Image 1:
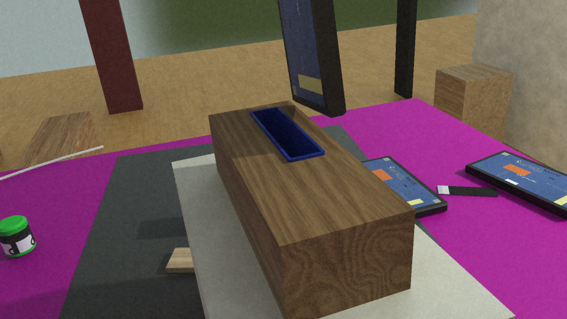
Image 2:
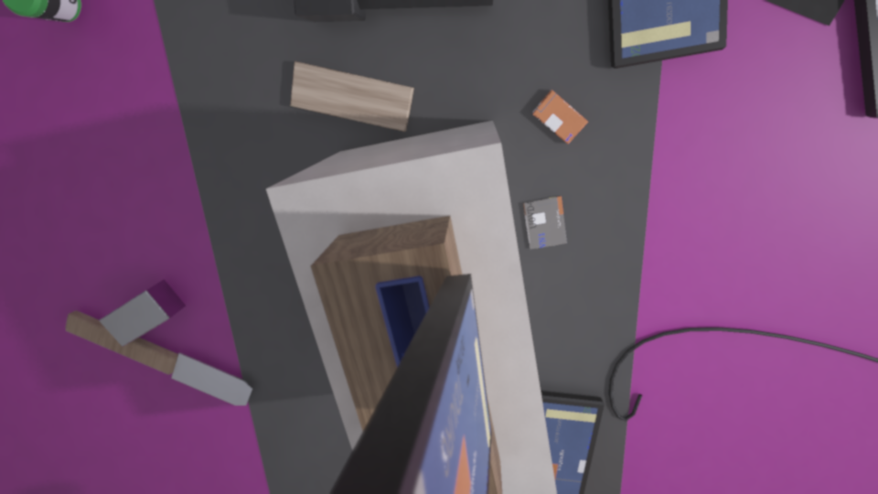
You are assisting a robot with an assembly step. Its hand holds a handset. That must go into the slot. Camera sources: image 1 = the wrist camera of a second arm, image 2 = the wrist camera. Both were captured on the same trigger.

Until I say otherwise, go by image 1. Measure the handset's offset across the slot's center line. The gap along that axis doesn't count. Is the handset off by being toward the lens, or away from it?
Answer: Away from the lens, 10.7 mm.
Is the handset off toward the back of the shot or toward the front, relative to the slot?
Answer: Toward the back
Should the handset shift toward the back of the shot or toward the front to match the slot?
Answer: Toward the front
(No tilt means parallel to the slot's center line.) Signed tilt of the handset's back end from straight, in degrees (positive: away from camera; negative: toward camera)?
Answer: +9°
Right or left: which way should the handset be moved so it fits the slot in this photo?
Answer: left
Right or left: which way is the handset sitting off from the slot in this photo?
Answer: right
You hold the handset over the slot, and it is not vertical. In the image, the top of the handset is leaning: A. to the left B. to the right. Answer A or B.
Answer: A
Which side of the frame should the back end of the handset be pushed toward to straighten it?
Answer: Right
